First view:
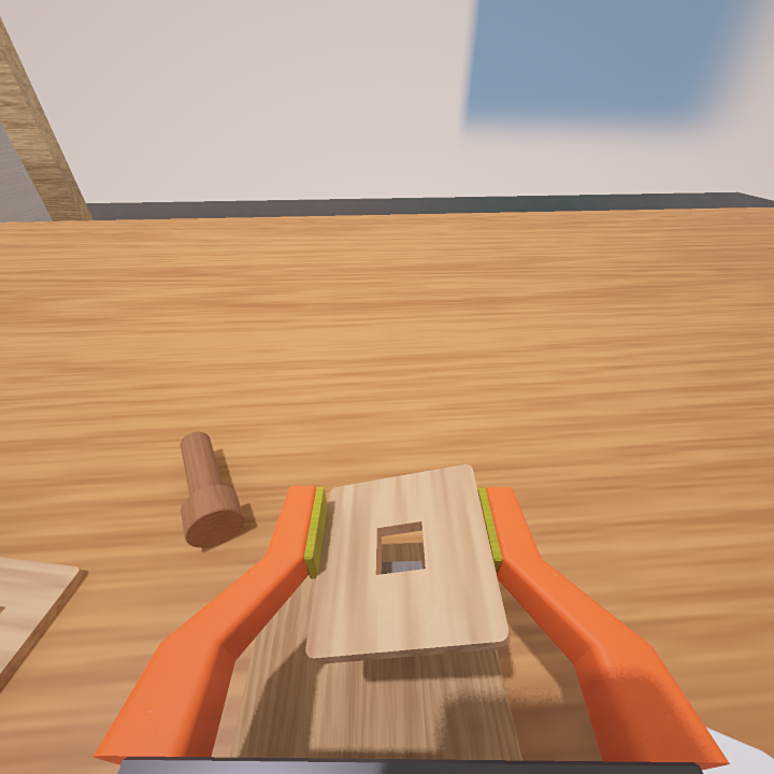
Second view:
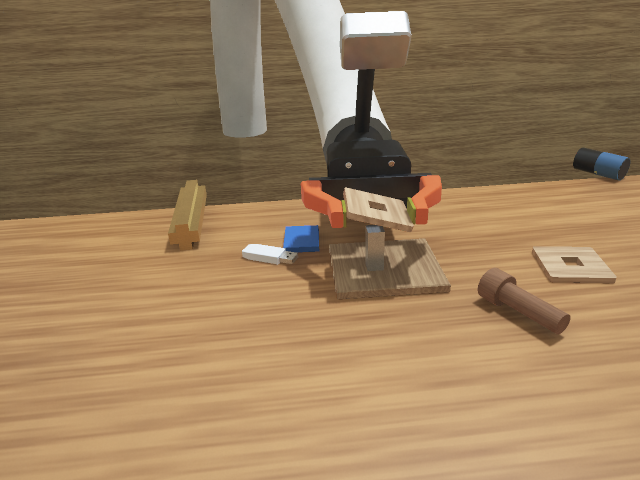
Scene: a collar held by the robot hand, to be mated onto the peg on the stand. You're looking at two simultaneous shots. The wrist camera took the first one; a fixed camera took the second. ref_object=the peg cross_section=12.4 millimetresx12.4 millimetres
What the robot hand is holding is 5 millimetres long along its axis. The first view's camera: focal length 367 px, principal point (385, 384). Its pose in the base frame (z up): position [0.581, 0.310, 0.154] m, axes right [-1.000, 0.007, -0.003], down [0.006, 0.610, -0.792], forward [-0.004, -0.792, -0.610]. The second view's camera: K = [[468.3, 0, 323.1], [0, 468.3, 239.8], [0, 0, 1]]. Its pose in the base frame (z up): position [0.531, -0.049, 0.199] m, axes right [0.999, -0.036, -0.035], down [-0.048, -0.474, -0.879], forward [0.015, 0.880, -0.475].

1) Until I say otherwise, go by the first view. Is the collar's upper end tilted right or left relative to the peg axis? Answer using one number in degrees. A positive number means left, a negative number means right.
16
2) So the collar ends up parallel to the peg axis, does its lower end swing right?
No
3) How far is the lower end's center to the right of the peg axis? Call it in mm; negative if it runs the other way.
-0.1
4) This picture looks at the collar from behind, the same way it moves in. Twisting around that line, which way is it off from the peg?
Clockwise.
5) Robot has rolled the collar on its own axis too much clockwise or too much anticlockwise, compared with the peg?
clockwise
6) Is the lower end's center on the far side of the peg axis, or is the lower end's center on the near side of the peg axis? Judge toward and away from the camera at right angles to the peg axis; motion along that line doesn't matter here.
Far side
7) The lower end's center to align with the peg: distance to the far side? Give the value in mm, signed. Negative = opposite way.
-0.8
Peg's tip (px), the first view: (403, 582)
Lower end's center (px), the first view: (404, 555)
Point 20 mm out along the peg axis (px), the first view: (405, 547)
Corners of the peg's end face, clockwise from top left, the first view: (381, 562), (421, 560), (426, 603), (383, 605)
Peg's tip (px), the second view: (375, 228)
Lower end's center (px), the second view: (375, 211)
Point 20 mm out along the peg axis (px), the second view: (375, 203)
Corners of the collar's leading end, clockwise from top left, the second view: (342, 192), (400, 206), (412, 233), (346, 218)
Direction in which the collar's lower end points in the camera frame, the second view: [-0.24, 0.86, 0.44]
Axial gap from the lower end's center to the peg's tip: 14.0 mm
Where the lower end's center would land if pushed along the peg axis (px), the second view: (375, 229)
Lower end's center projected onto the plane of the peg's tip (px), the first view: (402, 579)
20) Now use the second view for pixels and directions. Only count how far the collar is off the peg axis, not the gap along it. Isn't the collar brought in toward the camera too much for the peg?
Yes
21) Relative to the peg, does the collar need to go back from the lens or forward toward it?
Back from the lens, 0.8 mm.
